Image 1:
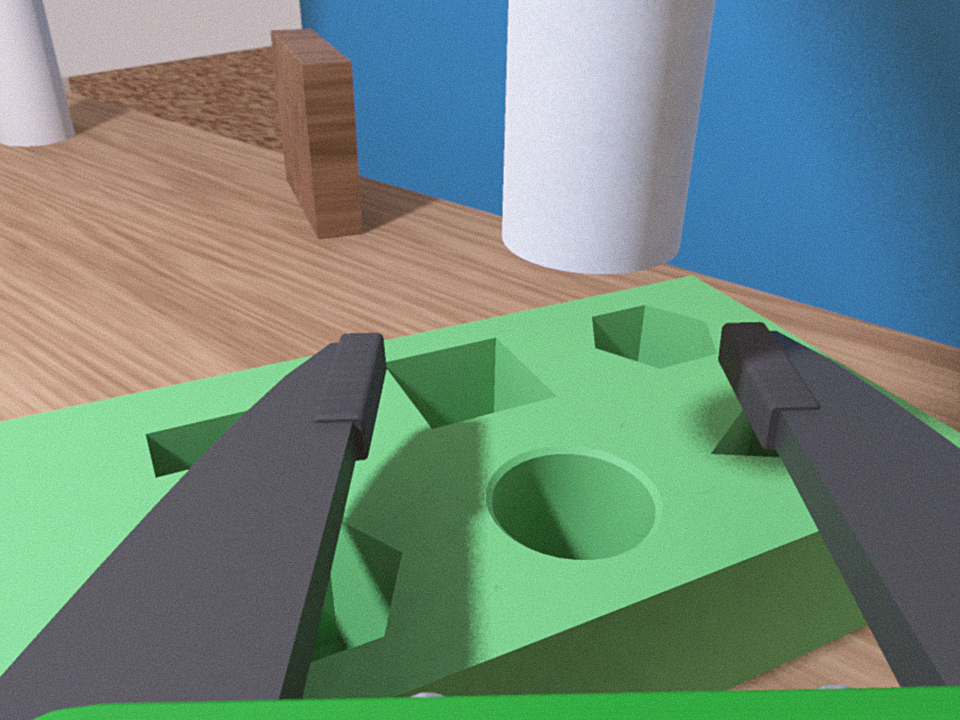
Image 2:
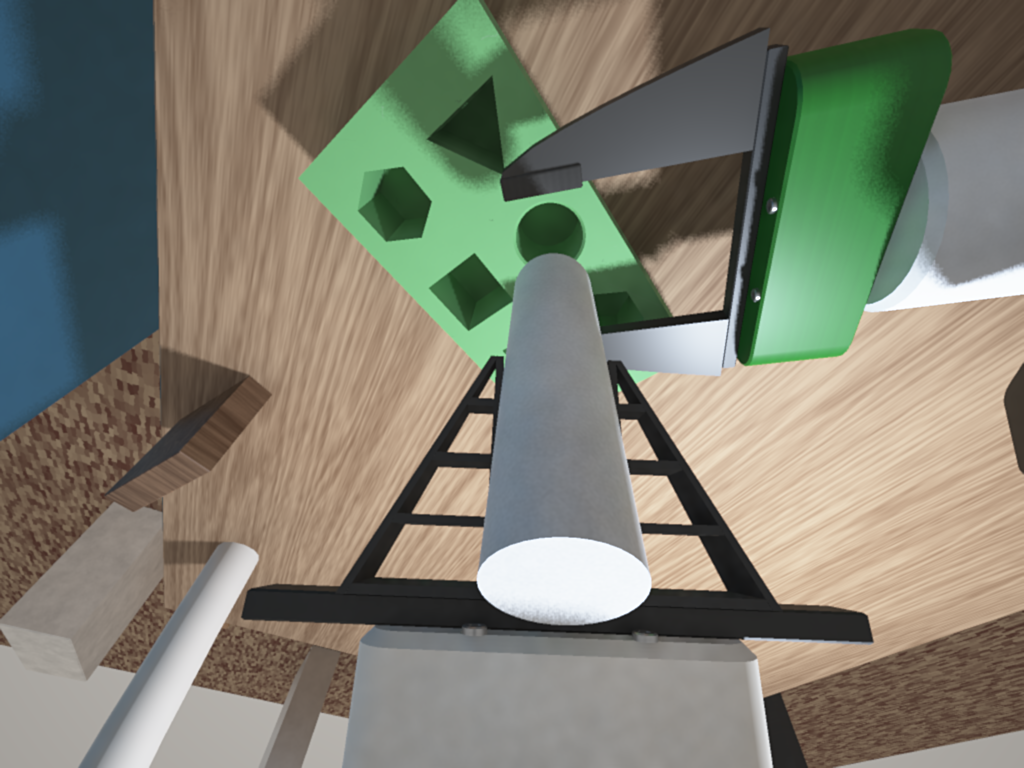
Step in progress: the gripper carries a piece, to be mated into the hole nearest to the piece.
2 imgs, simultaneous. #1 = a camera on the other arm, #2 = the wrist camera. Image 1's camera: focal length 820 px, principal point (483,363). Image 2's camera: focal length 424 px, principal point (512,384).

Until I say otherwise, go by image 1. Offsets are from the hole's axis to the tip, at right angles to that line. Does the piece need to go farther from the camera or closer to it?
Farther from the camera, by 0.6 mm.
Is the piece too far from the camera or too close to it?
Too close to the camera, by 0.6 mm.
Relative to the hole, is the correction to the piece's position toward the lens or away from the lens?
Away from the lens
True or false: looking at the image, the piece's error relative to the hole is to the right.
False
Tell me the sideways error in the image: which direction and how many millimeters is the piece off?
Left, 1.0 mm
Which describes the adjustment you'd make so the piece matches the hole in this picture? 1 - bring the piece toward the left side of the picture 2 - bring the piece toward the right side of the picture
2
